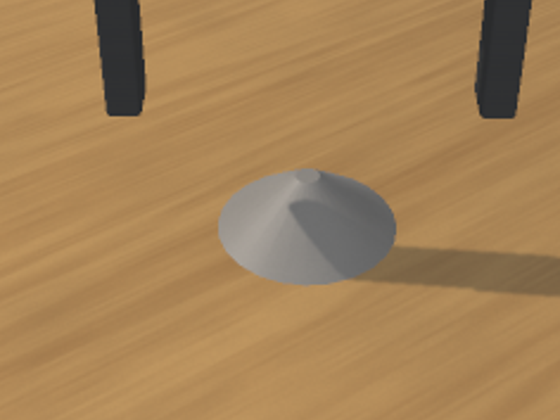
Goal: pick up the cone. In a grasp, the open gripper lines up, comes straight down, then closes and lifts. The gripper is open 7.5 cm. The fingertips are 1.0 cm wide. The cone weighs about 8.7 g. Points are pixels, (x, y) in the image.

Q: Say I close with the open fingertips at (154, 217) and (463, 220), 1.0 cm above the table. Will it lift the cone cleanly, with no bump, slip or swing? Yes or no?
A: No
